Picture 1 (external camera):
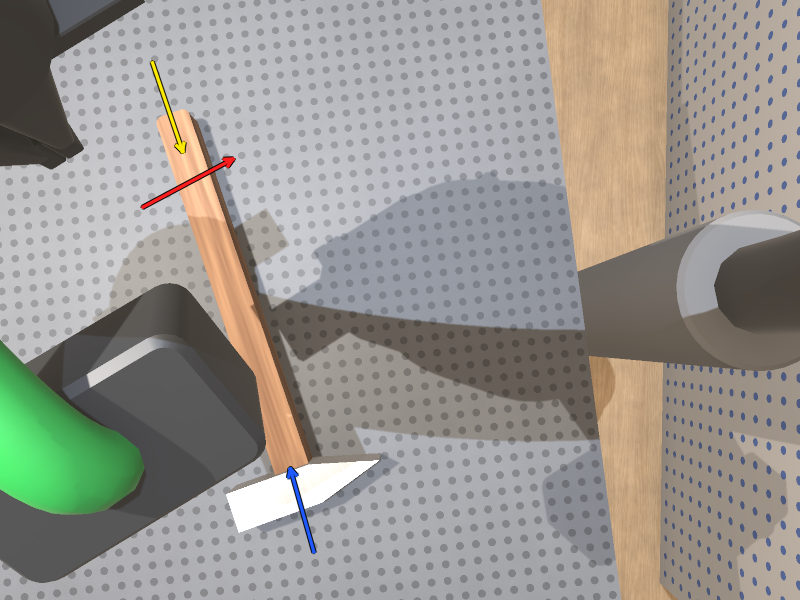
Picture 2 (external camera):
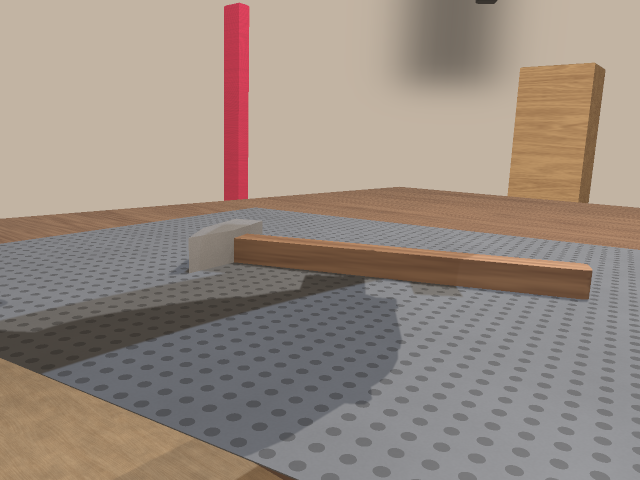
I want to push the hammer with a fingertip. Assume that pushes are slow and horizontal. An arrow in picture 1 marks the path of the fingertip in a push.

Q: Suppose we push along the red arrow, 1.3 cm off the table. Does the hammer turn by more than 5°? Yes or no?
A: Yes
